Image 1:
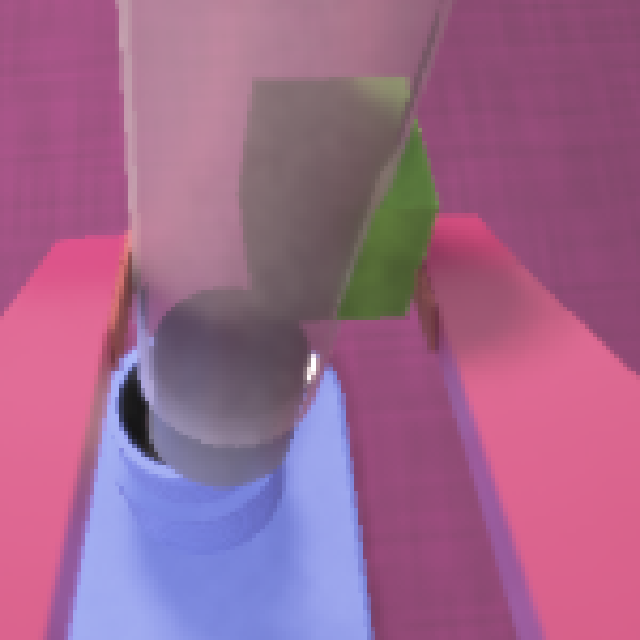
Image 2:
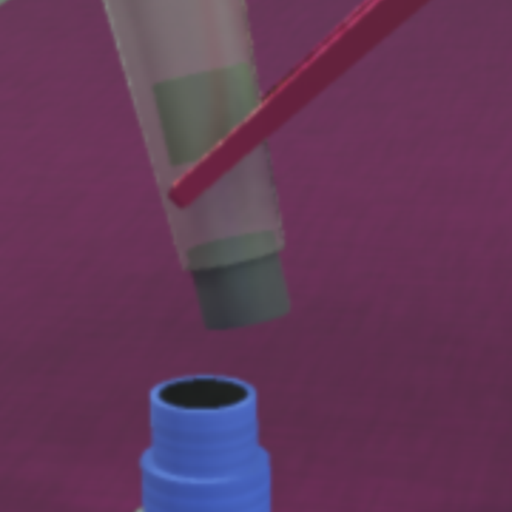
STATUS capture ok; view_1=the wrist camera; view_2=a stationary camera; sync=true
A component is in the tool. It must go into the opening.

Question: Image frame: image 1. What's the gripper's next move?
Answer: Tilt the component's back end 10 degrees left and 12 degrees closer to the camera, pivoting on its tip. Shift the component 3.3 mm left and 7.9 mm farther from the camera. Then guide it straight in.
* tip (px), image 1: [220, 427]
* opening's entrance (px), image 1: [184, 403]
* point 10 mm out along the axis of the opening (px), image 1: [177, 373]
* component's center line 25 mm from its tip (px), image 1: [242, 281]
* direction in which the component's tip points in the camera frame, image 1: [-0.07, 0.65, 0.76]
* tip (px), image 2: [248, 320]
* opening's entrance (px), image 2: [203, 394]
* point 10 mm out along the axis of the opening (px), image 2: [201, 339]
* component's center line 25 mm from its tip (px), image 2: [215, 179]
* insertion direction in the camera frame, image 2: [0.06, 0.97, 0.25]
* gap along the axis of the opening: 12.4 mm
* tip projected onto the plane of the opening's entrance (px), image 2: [249, 387]
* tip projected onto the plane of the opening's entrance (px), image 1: [227, 460]
